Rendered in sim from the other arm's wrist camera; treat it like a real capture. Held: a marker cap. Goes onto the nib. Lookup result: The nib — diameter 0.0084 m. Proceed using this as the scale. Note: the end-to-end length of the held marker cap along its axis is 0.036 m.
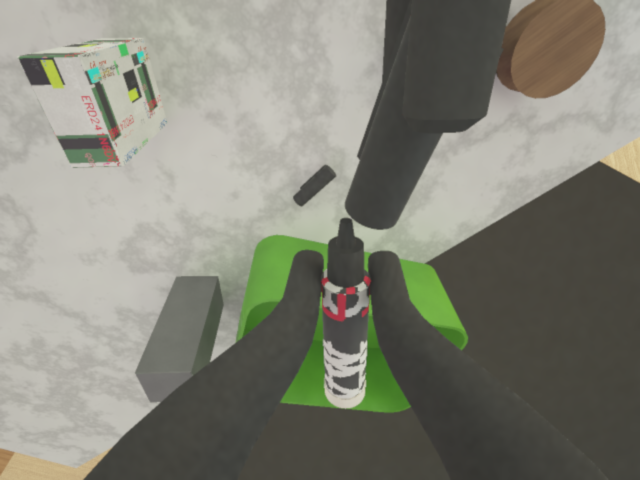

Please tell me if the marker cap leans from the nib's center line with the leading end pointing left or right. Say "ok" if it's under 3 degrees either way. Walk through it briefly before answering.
Leading end at (370, 211)
10 mm back along its center line: (389, 168)
If it were straight, that would be at (373, 161)
The difference has a component of 16.0 px right
At about 5.7 px/mm, that's 16.0 / 5.7 = 2.8 mm
Its tail end leans asin(2.8 / 10) = 16° that way, so its leading end points left
=> Left

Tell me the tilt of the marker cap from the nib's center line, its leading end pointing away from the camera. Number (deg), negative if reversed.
11

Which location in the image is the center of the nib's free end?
(346, 220)

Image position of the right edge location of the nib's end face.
(352, 220)

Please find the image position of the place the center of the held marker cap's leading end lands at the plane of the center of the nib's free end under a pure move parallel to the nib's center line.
(370, 220)

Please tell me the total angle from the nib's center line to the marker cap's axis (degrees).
20 degrees

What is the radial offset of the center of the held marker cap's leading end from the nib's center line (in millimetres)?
4.8 mm
